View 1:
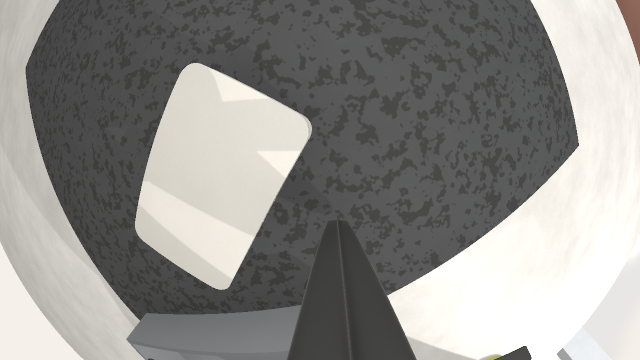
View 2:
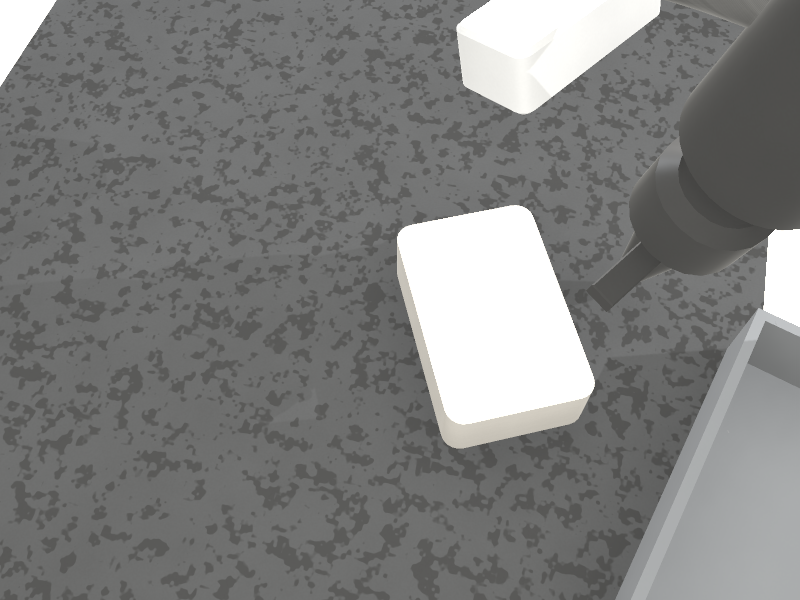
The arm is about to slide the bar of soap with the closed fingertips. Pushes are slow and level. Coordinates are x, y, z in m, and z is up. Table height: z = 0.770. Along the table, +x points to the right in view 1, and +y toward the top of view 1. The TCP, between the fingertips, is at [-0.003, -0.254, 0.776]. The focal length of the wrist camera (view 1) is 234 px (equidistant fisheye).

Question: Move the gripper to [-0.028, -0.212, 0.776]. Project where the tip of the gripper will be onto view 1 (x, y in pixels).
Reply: [280, 132]

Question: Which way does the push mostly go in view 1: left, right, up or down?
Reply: up

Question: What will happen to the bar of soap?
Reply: It slides, and turns counterclockwise by about 20° (seen from above).
